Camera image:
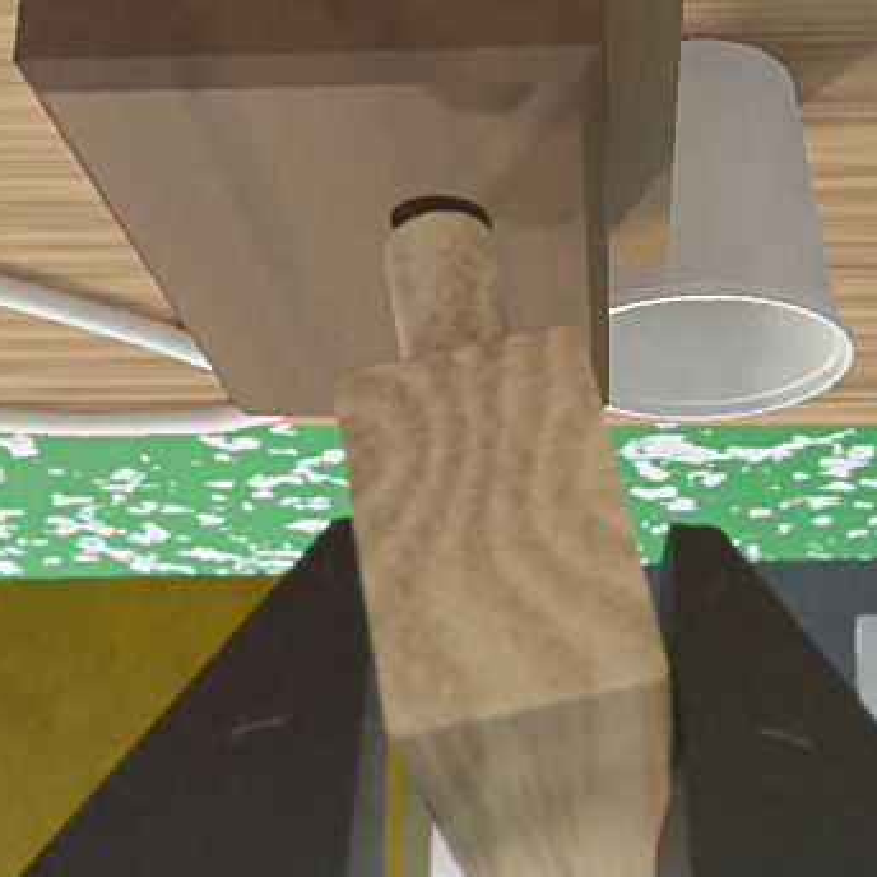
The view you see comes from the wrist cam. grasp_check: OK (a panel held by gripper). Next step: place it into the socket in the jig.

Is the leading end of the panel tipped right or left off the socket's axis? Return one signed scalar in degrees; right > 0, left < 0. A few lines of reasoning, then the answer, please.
Leading end at (458, 332)
30 mm back along its center line: (532, 686)
If it were straight, that would be at (447, 723)
The difference has a component of 80.9 px right
At about 14.45 px/mm, that's 80.9 / 14.45 = 5.6 mm
Its tail end leans asin(5.6 / 30) = 11° that way, so its leading end points left
Final answer: -11
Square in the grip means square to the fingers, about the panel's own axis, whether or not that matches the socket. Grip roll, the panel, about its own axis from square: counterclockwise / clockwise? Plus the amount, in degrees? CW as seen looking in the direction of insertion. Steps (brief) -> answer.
Across its leading end, its midline runs from (411, 343) to (505, 322)
Square in the fingers, that would run from (410, 339) to (505, 326)
So it's rolled about 7° counterclockwise
Final answer: 7 degrees counterclockwise
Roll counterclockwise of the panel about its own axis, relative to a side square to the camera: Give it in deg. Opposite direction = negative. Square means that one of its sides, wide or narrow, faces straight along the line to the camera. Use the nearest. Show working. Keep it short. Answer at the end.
Across its leading end, its midline runs from (411, 343) to (505, 322)
Square to the camera, that would run from (411, 342) to (505, 323)
So it's rolled about 1° counterclockwise
Final answer: 1
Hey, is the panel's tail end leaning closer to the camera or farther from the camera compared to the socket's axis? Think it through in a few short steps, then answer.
If it were straight, the panel would be seen about 65° from end-on
It's seen about 52° from end-on
Its tail end leans 65 - 52 = 13° closer to the camera, so its leading end points farther from the camera
Final answer: closer
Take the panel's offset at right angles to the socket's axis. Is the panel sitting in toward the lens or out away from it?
in
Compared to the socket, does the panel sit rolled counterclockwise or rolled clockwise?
counterclockwise
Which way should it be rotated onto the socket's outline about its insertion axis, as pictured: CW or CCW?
CW
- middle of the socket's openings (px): (454, 282)
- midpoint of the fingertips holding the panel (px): (526, 537)
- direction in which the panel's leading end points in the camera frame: [-0.18, -0.88, 0.44]
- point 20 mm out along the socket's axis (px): (448, 511)
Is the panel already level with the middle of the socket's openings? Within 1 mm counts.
no
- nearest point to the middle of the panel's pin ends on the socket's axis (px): (452, 384)
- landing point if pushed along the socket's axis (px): (461, 223)
